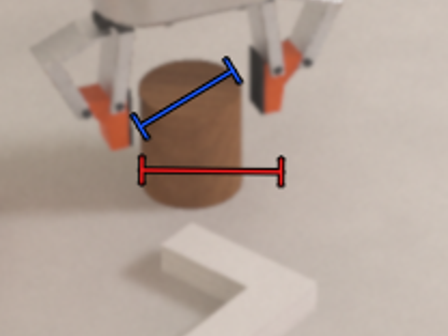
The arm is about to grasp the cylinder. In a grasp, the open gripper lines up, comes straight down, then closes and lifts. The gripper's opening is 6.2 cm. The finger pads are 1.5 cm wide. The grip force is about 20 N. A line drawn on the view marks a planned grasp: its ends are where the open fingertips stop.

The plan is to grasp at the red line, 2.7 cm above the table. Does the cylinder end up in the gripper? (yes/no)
no
